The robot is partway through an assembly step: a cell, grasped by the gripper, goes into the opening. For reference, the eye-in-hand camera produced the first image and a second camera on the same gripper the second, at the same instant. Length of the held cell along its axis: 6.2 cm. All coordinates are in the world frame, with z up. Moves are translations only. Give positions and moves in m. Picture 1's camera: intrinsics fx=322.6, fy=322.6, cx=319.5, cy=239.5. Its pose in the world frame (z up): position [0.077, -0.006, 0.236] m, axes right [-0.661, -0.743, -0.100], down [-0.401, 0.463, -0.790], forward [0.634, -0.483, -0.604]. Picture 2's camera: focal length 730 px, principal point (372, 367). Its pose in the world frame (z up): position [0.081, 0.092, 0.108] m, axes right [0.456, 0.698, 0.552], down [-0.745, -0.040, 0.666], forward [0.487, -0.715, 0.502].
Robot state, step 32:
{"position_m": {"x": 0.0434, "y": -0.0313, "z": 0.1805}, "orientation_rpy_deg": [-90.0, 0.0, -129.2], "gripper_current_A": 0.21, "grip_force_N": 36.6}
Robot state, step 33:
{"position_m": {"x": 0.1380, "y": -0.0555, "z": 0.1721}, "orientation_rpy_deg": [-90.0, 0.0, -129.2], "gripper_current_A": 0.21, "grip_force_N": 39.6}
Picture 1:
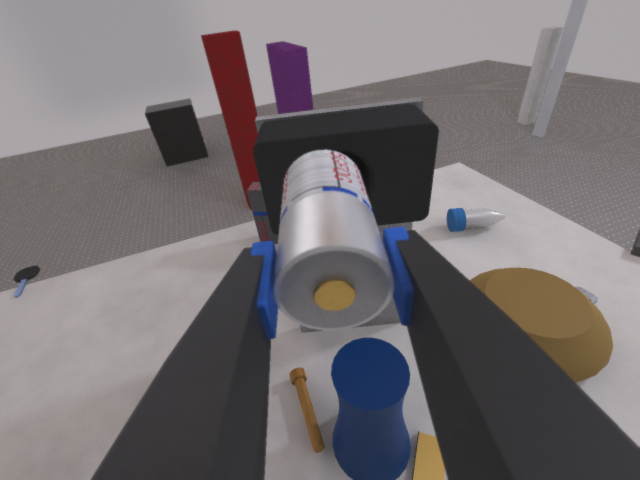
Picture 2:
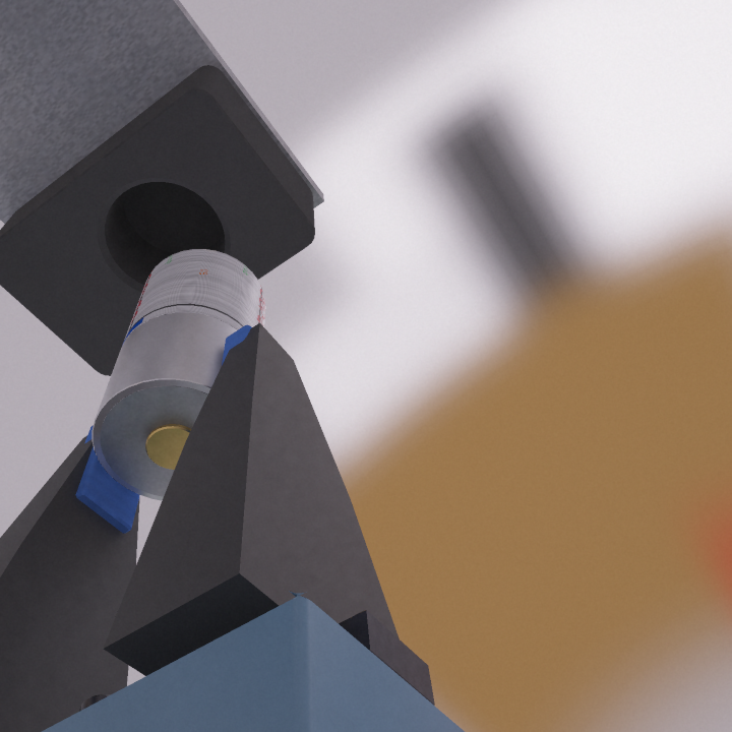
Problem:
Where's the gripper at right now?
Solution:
{"x": 0.1380, "y": -0.0555, "z": 0.1721}

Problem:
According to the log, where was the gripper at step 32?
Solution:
{"x": 0.0434, "y": -0.0313, "z": 0.1805}
